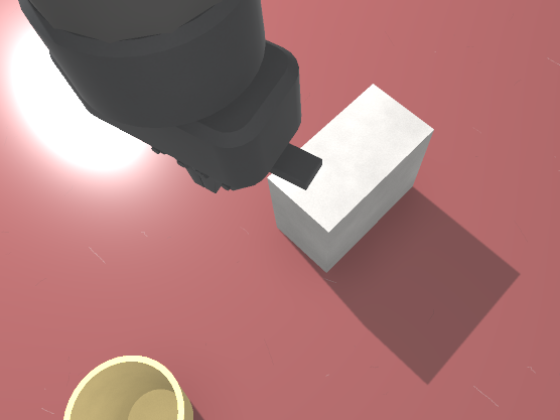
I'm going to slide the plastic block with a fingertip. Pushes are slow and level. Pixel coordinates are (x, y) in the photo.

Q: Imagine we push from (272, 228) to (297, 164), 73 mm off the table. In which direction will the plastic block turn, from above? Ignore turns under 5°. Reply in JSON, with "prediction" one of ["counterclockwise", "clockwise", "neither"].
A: {"prediction": "clockwise"}
